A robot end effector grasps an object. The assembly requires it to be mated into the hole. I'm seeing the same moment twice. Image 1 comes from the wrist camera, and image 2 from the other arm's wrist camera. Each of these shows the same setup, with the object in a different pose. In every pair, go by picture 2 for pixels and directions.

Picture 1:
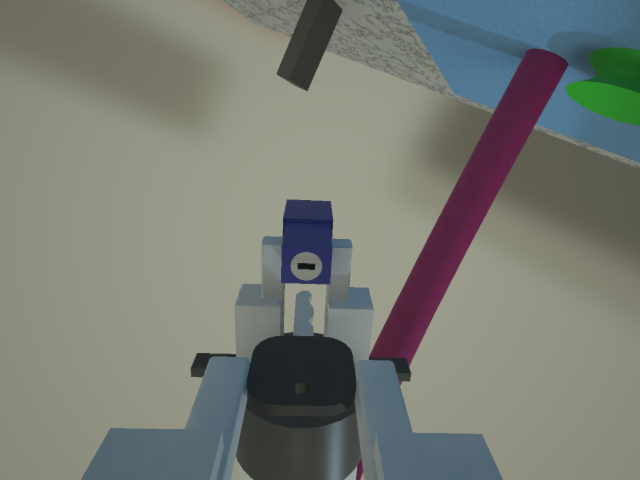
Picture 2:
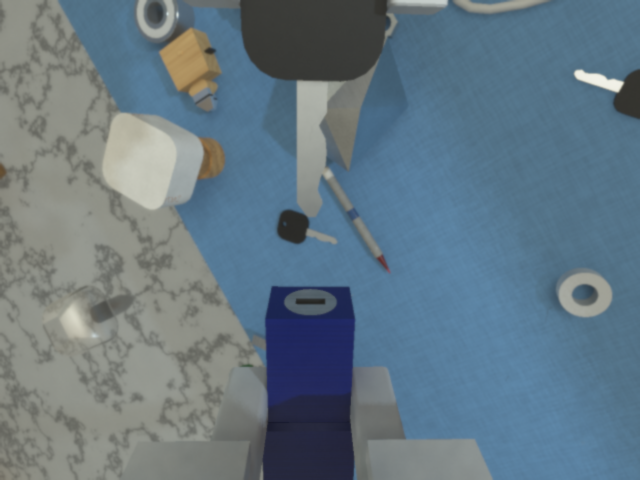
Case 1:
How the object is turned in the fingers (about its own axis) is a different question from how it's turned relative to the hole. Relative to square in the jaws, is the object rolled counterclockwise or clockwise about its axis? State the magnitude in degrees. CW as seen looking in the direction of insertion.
0°
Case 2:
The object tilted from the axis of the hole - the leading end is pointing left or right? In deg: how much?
0°
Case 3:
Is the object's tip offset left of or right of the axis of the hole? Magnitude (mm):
0.0 mm
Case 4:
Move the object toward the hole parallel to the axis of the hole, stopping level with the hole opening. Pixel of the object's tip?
[310, 301]
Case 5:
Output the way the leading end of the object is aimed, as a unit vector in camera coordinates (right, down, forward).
[-0.02, 0.94, 0.34]

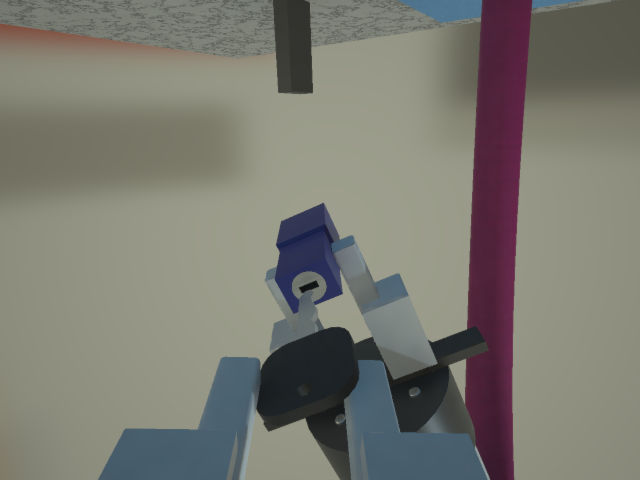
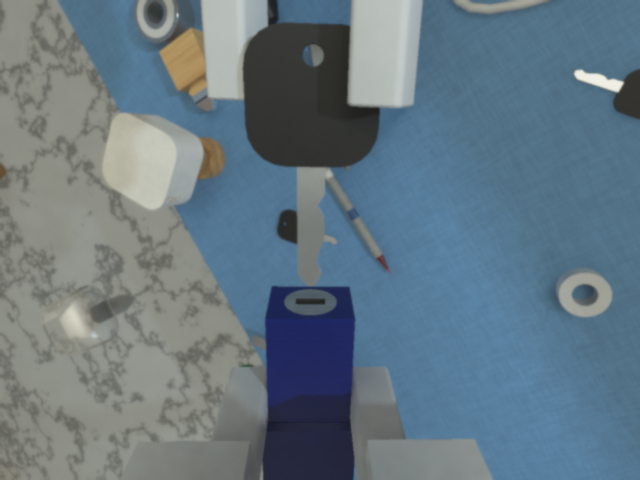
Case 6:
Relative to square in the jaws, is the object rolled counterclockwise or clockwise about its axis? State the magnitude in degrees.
Counterclockwise, 27°
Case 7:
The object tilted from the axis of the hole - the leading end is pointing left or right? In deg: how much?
0°
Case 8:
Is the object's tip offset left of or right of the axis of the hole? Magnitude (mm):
Right, 0.1 mm
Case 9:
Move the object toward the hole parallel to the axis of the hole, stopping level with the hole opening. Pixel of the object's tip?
[310, 301]
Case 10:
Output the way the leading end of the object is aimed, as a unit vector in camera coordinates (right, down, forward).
[-0.02, 0.94, 0.34]
